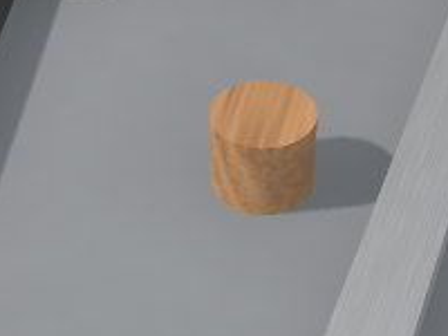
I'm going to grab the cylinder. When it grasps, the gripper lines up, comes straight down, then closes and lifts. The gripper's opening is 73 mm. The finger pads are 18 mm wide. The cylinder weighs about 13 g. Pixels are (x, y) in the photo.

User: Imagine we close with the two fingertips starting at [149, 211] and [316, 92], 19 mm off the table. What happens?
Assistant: It's held firmly, and lifts cleanly.
